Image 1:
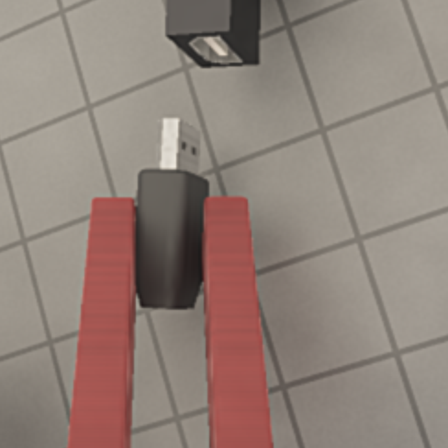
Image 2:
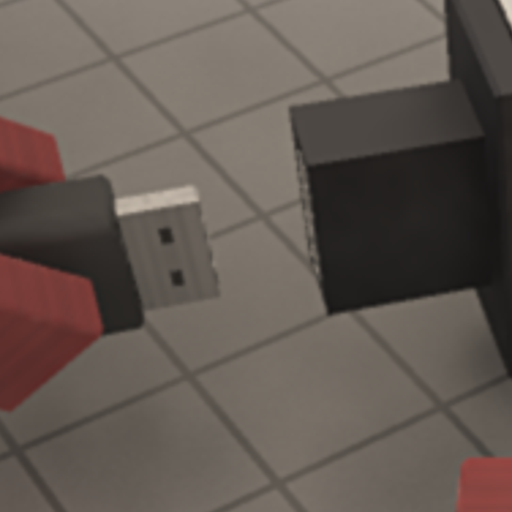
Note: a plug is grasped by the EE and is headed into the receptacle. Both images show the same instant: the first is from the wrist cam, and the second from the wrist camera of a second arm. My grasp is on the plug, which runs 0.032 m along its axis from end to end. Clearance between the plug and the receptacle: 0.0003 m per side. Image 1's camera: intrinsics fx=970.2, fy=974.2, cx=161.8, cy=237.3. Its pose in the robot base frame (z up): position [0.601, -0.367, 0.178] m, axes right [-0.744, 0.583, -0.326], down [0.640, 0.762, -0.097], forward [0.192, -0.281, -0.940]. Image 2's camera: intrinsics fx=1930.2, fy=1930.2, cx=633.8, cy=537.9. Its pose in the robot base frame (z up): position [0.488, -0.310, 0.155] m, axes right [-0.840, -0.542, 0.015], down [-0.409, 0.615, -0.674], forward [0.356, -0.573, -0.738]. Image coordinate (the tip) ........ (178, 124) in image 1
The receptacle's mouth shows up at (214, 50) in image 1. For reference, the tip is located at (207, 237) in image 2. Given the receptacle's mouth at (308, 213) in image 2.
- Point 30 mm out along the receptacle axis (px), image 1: (209, 229)
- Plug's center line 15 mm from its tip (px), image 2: (72, 262)
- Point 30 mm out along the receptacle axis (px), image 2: (22, 263)
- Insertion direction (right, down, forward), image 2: [0.96, -0.21, 0.21]
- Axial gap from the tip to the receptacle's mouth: 10.6 mm
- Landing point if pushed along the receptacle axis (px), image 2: (301, 220)
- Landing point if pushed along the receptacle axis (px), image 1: (180, 65)

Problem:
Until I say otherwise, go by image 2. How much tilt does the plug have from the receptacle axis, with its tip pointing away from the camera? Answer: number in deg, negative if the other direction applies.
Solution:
-3

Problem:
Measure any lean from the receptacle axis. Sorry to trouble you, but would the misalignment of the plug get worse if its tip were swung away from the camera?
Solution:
No

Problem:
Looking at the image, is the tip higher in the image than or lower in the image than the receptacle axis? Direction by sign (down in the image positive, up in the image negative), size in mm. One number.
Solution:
0.7

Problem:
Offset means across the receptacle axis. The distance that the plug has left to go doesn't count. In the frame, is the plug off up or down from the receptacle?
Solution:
down

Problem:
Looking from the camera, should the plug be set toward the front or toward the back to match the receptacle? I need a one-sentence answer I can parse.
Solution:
It should be set toward the front.

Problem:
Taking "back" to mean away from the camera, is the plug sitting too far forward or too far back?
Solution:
too far back

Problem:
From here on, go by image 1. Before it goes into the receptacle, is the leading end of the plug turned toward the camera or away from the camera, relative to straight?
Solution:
toward

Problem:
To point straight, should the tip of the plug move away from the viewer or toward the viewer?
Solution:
away
